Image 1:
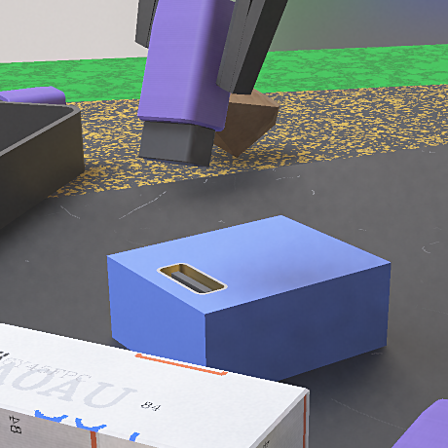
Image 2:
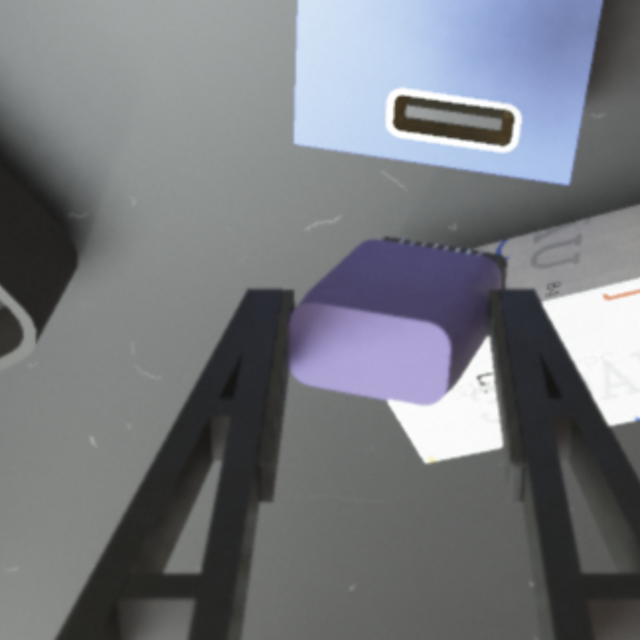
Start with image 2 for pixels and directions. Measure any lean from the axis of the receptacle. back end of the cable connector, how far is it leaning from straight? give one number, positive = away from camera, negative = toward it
-19°

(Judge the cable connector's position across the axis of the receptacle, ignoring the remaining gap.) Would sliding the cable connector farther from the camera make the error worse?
Yes

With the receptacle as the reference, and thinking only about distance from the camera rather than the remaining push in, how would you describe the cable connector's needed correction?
Closer to the camera

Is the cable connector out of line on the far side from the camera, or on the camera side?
On the far side from the camera, 5.3 mm.

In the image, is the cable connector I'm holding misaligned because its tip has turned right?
Yes

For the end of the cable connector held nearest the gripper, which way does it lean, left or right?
left

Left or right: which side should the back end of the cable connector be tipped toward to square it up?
Right

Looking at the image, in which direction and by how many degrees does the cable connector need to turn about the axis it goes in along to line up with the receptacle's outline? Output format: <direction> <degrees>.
clockwise 5

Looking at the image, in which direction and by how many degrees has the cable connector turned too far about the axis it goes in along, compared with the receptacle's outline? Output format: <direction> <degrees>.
counterclockwise 5

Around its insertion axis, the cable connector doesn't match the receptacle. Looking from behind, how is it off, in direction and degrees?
Counter-clockwise by 5°

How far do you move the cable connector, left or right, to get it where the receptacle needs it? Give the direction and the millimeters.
3.1 mm left

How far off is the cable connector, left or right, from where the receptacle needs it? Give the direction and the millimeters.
3.1 mm right

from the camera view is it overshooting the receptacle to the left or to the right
to the right
